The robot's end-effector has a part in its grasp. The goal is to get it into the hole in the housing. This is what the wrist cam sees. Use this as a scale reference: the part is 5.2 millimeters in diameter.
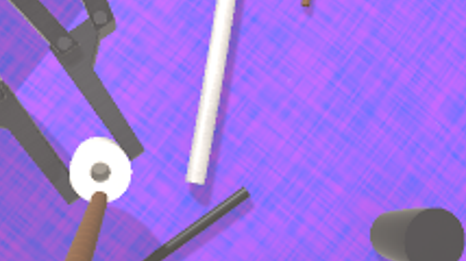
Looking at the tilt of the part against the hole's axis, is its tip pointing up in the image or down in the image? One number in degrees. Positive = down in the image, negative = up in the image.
-1

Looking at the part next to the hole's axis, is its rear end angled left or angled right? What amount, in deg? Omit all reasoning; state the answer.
Left, 3 degrees

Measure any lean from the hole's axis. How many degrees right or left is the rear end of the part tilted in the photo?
3° left.

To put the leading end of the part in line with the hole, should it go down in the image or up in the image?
Up

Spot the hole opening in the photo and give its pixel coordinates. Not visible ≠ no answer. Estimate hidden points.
(100, 172)

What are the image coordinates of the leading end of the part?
(99, 199)

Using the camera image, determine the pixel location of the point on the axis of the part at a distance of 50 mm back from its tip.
(89, 230)

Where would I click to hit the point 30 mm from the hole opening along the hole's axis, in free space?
(101, 182)

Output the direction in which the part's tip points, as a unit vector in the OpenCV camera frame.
[0.07, -0.09, 0.99]

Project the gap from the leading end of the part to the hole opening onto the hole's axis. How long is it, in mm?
Unclear from nearly end-on: roughly 0 to 16 mm. A side view would help.

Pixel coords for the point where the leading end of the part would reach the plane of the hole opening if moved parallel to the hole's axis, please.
(99, 195)

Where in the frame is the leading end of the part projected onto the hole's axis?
(100, 175)
